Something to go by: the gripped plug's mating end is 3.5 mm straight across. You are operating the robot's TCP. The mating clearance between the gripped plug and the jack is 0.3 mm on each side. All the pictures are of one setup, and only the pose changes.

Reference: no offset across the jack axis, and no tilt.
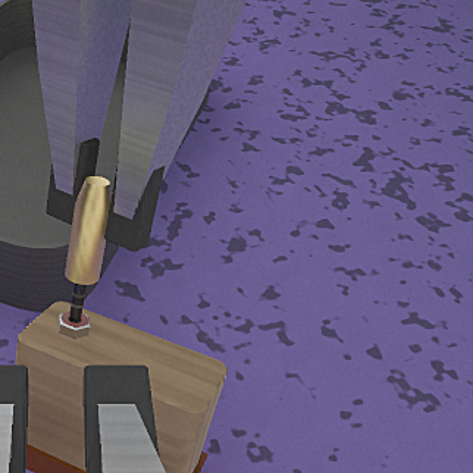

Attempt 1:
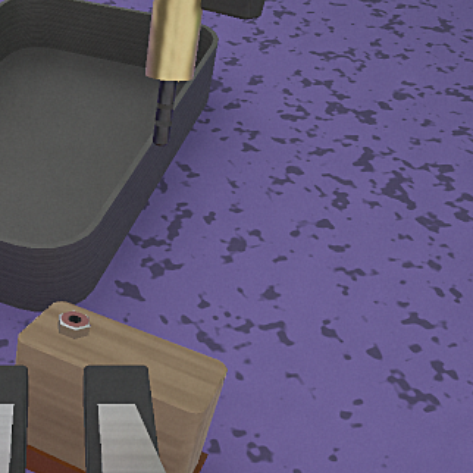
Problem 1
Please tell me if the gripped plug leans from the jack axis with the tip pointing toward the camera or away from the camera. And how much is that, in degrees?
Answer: toward, 3°
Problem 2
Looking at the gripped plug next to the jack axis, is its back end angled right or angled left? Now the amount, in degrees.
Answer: left, 4°
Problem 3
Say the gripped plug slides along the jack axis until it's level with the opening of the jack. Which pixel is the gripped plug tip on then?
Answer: [111, 376]

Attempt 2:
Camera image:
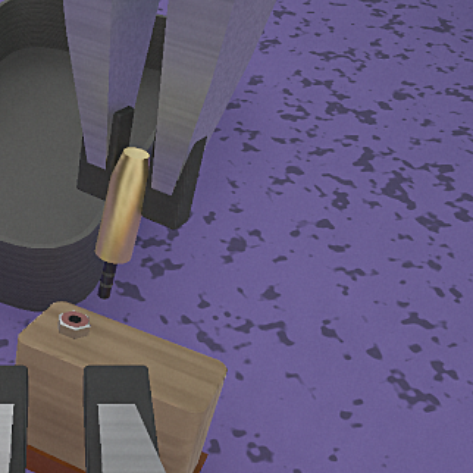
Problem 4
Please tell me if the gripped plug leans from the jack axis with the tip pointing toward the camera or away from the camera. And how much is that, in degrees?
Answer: away, 3°
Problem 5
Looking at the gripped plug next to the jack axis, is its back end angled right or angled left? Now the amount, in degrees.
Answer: right, 2°
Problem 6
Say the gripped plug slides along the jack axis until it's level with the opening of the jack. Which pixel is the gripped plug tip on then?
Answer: [96, 333]

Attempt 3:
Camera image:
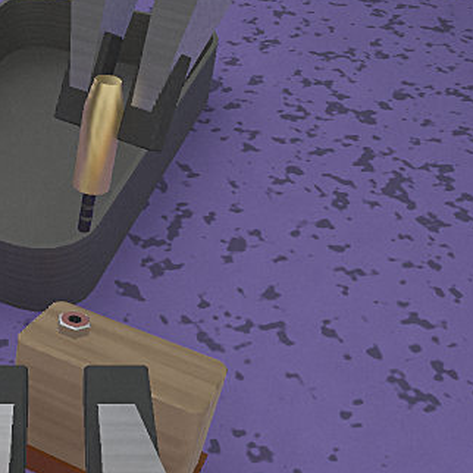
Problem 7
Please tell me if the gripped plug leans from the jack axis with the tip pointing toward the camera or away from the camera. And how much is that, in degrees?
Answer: away, 6°
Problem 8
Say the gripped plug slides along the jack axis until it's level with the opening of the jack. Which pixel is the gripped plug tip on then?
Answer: [70, 311]

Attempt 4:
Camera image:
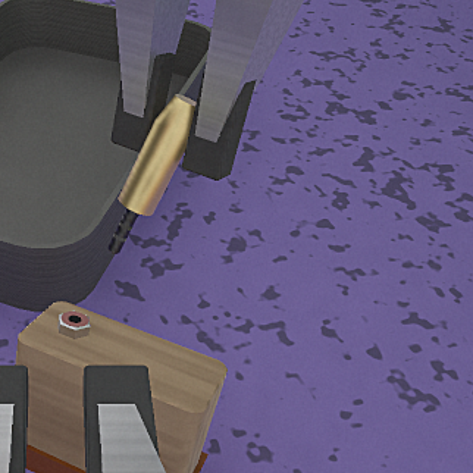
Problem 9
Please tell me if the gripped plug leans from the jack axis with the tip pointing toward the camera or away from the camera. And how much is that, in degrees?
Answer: toward, 3°
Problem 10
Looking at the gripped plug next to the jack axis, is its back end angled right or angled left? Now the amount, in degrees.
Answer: right, 15°
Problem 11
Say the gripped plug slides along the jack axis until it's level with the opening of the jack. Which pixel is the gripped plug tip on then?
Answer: [97, 334]
